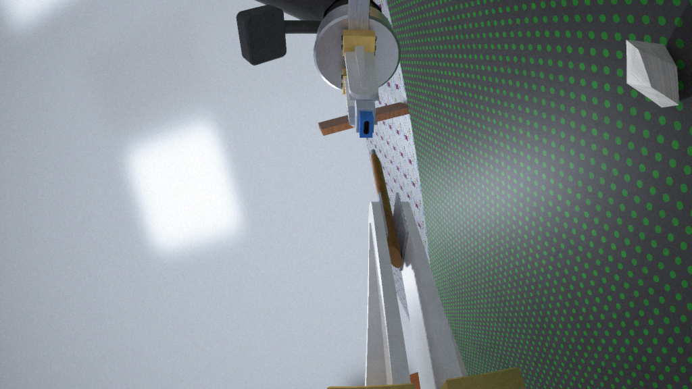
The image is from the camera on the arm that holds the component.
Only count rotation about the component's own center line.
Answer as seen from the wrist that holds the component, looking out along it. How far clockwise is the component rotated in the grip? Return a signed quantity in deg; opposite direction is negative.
-22
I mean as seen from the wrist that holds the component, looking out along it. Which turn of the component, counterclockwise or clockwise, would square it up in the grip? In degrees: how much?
Clockwise, 22°
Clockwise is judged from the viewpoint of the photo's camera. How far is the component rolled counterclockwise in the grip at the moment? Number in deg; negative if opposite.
22
